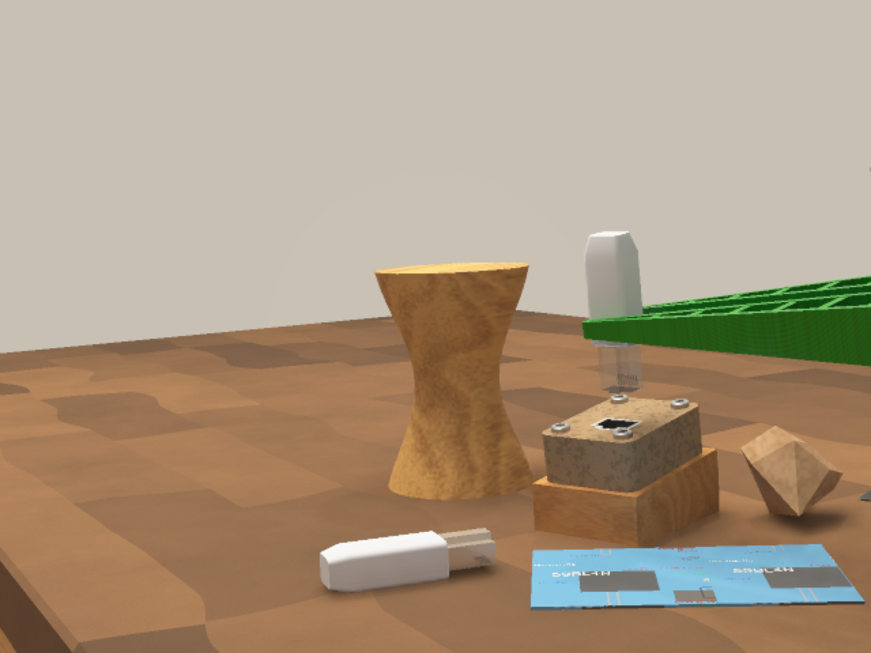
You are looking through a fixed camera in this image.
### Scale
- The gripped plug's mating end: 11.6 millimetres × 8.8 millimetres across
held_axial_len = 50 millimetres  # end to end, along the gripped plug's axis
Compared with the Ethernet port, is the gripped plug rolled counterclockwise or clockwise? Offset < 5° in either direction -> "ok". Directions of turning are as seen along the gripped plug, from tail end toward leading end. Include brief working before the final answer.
Across its leading end, its midline runs from [606, 387] to [637, 390]
Matched to the Ethernet port, that would run from [606, 388] to [637, 390]
So it's rolled about 1° clockwise
So: ok
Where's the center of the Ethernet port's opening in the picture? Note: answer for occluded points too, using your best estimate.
[616, 423]
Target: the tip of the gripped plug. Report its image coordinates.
[622, 389]
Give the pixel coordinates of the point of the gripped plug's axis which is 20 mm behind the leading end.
[617, 327]
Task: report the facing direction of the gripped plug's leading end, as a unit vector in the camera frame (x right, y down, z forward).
[0.11, 0.98, 0.18]
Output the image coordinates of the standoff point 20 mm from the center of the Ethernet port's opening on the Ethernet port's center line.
[610, 363]
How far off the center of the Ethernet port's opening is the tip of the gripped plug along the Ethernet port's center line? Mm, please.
12.1 mm
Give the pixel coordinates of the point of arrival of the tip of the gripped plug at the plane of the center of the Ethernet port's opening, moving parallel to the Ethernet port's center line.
[625, 425]
